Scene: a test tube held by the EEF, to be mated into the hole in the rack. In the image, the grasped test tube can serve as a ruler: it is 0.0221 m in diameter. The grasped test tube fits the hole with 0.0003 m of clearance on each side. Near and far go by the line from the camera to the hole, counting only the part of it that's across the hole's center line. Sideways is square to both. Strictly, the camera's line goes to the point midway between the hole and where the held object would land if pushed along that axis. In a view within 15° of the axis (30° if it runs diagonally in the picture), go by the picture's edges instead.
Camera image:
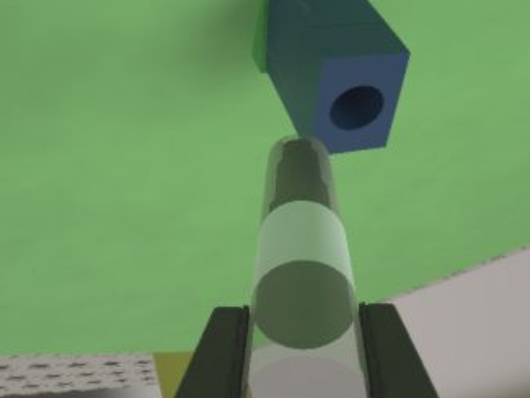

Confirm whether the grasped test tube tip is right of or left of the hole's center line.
Left

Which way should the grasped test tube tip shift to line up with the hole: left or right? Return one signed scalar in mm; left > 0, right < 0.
-29
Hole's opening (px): (357, 108)

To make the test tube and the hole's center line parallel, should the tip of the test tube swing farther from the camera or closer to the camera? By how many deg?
Closer, 32.0°

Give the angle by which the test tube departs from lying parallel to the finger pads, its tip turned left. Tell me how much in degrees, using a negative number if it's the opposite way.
0.0
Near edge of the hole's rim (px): (348, 89)
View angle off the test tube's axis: 18.6°

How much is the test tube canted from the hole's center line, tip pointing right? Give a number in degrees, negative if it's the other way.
4.0
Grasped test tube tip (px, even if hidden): (298, 163)
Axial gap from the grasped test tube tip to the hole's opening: 22 mm
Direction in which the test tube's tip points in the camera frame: [0.09, -0.57, 0.82]
